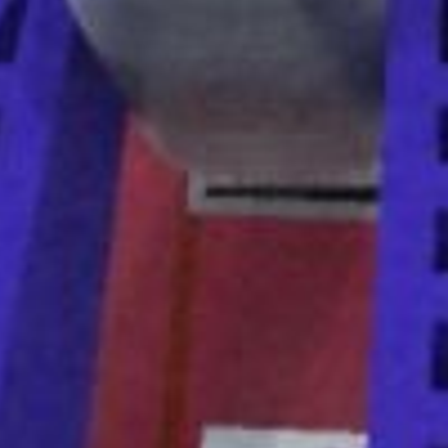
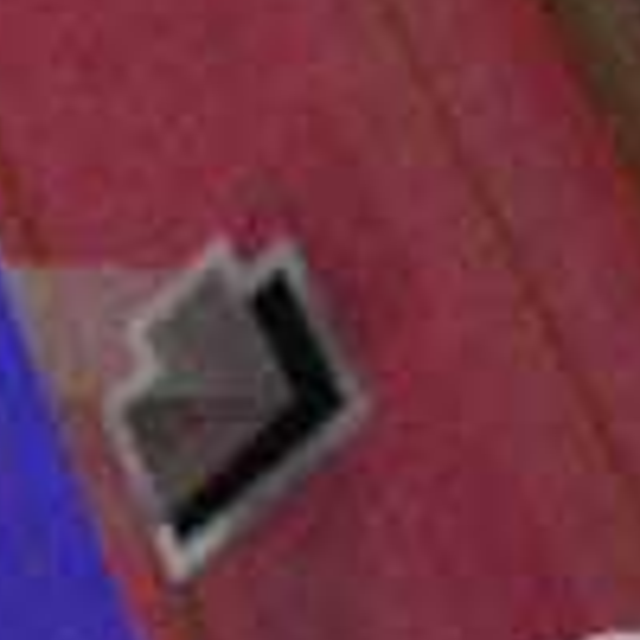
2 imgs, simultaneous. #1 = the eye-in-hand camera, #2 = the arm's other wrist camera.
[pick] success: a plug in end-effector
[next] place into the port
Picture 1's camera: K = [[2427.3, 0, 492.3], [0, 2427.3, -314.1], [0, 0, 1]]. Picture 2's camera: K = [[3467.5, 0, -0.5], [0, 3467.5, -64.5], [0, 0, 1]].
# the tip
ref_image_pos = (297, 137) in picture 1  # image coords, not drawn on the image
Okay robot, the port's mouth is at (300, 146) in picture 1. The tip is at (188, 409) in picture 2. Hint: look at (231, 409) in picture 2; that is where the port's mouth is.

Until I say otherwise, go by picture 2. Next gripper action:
Roll the plug 2 degrees clockwise, as seen from its tail end. Then push it straight in.
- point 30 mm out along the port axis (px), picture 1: (259, 25)
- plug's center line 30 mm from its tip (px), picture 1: (253, 12)
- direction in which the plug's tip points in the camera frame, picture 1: [0.01, 0.40, 0.92]
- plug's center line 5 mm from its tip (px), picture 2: (106, 409)
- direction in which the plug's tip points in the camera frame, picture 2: [0.75, 0.09, 0.65]
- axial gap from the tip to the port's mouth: 2.6 mm
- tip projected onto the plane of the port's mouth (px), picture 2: (231, 409)
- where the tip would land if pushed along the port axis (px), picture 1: (300, 146)
